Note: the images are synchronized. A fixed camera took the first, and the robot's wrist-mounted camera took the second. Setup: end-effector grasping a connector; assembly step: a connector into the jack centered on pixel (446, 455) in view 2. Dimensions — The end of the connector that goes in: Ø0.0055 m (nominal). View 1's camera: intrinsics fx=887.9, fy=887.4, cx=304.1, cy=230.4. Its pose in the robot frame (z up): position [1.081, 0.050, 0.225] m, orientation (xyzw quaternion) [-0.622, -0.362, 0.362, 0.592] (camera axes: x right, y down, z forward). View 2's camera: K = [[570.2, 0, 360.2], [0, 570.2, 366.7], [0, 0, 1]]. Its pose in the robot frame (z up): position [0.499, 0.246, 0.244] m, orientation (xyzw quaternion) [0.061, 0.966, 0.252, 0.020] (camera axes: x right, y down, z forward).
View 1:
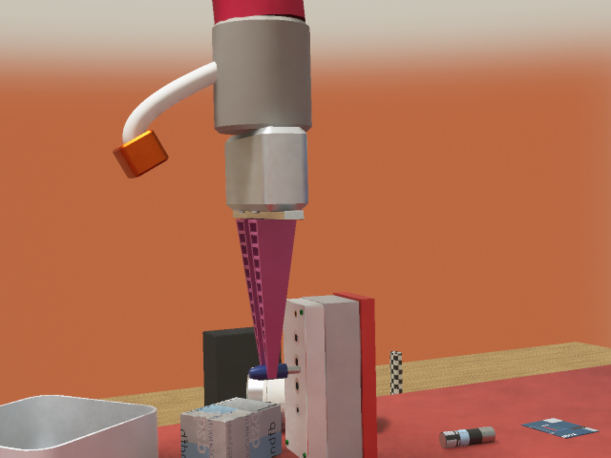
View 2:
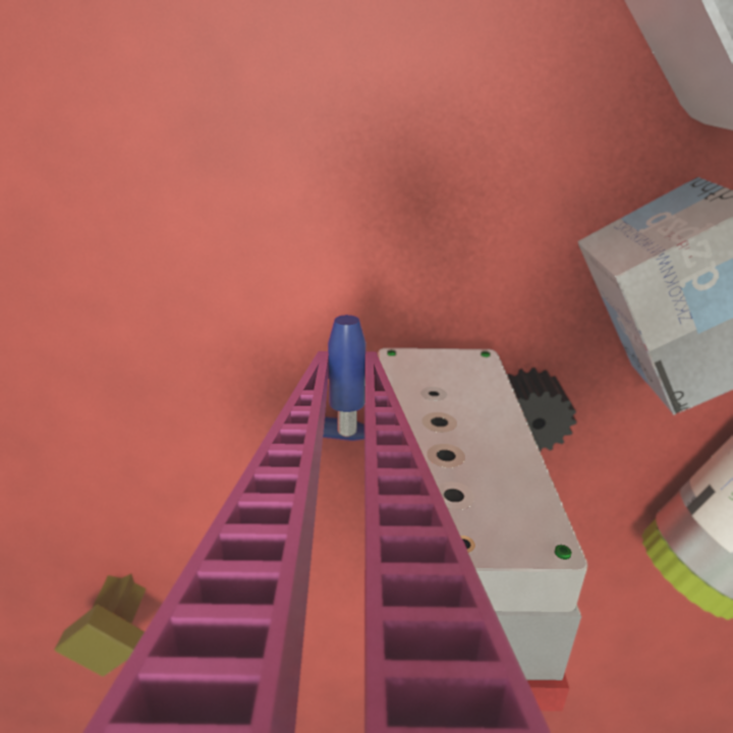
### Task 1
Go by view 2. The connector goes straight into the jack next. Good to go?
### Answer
Not yet. Move the connector 31.0 mm right and 2.9 mm away from the camera. Then slide it straight in.
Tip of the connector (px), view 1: (300, 369)
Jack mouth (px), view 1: (296, 361)
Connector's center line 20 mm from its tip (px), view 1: (273, 371)
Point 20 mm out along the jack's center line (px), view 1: (271, 364)
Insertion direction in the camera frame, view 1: [0.94, -0.03, 0.35]
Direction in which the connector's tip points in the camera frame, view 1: [0.94, -0.03, 0.35]
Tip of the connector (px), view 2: (347, 432)
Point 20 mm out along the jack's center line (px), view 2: (451, 401)
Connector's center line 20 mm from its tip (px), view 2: (346, 376)
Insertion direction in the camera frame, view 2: [-0.01, 0.87, 0.49]
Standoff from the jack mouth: 8.7 mm
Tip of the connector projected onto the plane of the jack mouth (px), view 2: (347, 455)
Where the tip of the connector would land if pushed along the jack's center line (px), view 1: (311, 368)
